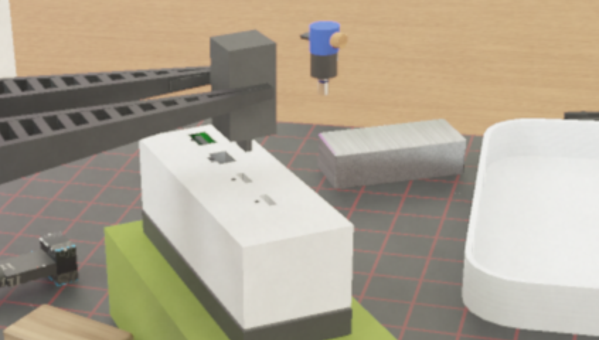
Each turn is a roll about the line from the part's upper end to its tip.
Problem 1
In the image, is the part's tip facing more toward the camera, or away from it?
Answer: away

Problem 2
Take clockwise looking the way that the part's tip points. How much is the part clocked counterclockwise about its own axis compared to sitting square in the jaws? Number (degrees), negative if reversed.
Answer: 0
